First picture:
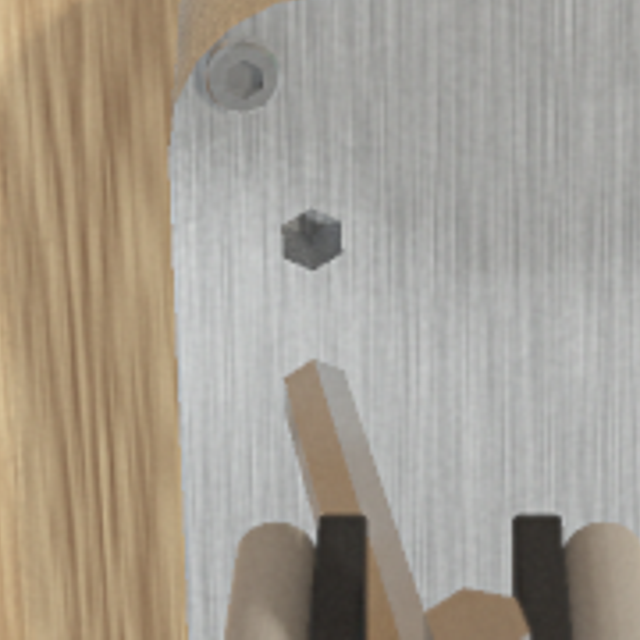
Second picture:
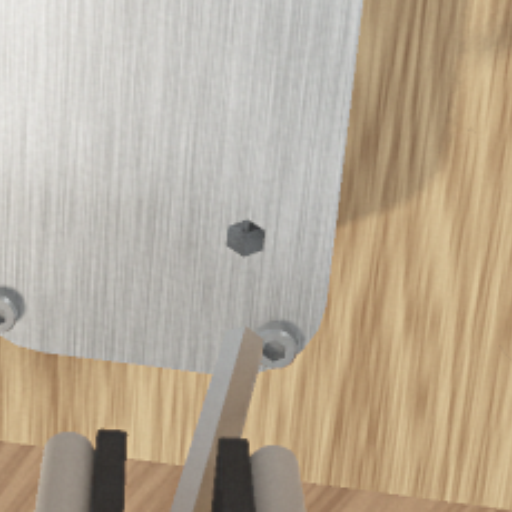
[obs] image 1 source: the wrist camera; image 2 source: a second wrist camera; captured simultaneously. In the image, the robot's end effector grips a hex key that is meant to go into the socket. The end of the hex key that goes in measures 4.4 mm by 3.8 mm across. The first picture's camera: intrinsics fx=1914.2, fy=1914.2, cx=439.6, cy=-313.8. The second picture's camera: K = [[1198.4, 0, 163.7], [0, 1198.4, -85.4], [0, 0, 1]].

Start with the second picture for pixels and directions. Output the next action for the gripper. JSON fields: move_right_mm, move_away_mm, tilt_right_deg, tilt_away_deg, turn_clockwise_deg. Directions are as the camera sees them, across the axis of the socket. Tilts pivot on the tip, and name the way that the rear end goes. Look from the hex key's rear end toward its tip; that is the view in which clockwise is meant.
{"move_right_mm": -0.7, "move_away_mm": -0.1, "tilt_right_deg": 7, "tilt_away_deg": 0, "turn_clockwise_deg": 0}
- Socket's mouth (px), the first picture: (312, 239)
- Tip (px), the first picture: (313, 388)
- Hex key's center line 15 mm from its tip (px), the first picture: (357, 535)
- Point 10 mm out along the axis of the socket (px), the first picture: (318, 310)
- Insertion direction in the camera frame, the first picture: [-0.11, -0.20, 0.97]
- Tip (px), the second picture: (244, 343)
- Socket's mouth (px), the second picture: (245, 238)
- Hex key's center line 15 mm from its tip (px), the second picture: (215, 443)
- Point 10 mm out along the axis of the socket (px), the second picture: (241, 287)
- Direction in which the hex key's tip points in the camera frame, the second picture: [0.23, -0.26, 0.94]
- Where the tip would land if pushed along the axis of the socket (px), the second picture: (251, 239)
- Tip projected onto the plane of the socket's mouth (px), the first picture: (302, 239)

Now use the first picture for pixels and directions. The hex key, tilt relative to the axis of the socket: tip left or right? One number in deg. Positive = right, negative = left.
-7.0

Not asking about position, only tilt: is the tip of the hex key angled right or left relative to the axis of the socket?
Left
